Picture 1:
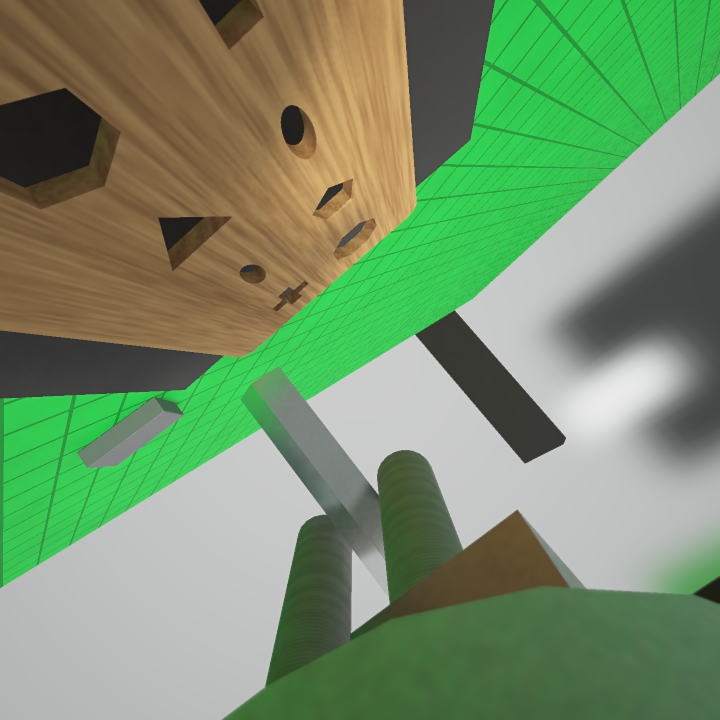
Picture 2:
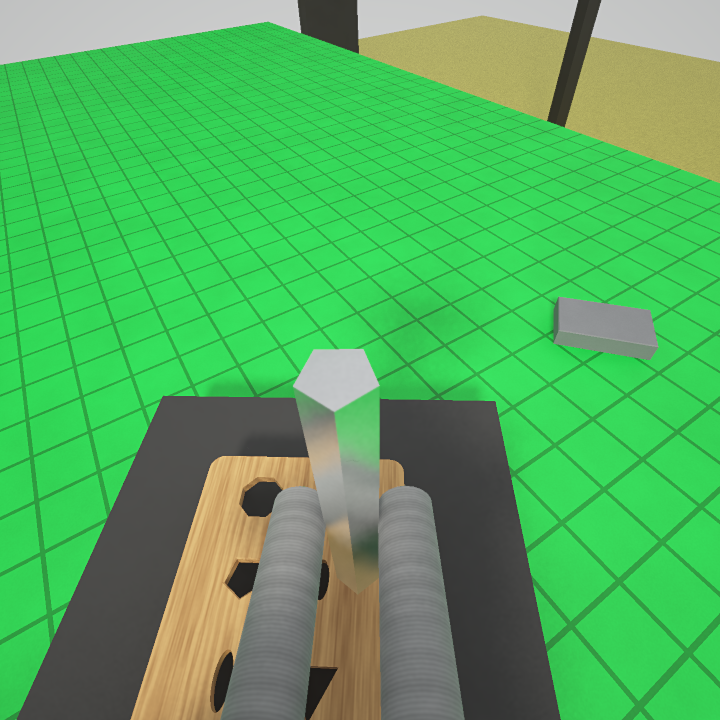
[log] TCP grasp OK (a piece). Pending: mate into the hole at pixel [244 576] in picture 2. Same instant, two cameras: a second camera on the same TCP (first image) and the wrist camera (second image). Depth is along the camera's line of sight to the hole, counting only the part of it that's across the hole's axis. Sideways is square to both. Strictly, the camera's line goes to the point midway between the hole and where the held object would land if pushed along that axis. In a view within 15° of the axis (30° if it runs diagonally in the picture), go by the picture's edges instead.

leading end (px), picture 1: [262, 382]
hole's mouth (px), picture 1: [335, 201]
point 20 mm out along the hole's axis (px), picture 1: [392, 268]
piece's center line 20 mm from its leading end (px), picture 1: [319, 457]
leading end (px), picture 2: [358, 570]
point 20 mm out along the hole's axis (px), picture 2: [227, 553]
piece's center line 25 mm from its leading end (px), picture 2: [354, 535]
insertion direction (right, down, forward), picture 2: [0.04, 0.68, 0.73]
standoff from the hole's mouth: 21.3 mm
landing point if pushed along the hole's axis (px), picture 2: [360, 592]
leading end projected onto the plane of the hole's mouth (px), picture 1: [205, 308]
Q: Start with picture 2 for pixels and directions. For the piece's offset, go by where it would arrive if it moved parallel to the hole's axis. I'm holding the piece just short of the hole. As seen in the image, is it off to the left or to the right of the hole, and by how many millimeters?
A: To the right, 29.0 mm
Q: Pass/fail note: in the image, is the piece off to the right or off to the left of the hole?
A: Off to the right
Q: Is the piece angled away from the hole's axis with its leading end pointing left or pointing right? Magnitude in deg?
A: 0°
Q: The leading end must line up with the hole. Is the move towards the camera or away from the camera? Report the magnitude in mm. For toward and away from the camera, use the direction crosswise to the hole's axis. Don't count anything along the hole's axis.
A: 23.3 mm away
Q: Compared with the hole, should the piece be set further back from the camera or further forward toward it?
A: Further back
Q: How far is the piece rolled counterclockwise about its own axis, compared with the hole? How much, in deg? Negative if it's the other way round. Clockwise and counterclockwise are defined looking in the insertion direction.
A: 2
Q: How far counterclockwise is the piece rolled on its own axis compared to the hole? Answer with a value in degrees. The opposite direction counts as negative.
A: 2
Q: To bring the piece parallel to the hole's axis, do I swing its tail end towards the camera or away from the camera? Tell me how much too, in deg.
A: 0°
